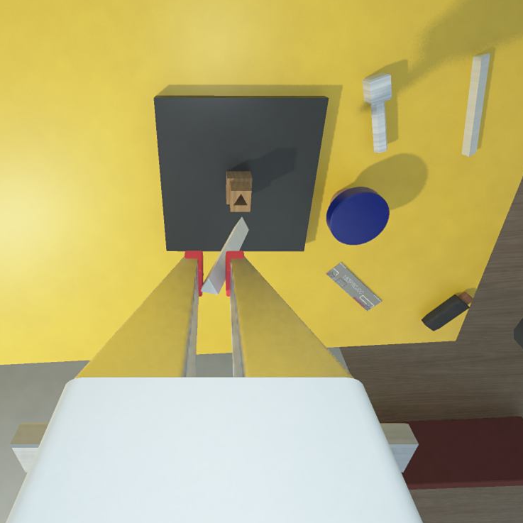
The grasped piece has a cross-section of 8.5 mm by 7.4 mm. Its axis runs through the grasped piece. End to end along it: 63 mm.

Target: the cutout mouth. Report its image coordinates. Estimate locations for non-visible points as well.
(240, 201)
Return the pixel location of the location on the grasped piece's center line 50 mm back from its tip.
(217, 271)
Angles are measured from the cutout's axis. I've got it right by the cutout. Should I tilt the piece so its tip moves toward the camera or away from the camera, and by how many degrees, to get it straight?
Tip toward the camera, 4°
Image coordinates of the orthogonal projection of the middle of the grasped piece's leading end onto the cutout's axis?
(245, 228)
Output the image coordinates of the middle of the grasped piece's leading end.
(241, 224)
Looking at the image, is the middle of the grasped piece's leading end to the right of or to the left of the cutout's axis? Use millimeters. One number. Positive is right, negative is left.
-1.6
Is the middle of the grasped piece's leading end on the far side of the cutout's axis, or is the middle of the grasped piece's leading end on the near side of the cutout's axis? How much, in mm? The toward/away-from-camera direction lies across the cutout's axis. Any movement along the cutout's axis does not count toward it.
near side, 2.5 mm
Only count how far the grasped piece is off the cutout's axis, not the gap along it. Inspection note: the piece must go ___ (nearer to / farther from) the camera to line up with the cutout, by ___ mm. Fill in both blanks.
Farther from, 2.5 mm
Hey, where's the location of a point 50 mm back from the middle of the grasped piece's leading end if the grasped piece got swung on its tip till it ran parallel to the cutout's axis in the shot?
(249, 275)
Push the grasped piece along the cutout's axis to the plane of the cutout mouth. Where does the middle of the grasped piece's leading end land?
(237, 198)
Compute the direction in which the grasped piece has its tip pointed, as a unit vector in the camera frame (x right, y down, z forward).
[0.28, -0.51, 0.81]
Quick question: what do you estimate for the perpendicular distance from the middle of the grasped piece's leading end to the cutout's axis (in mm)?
3.0 mm
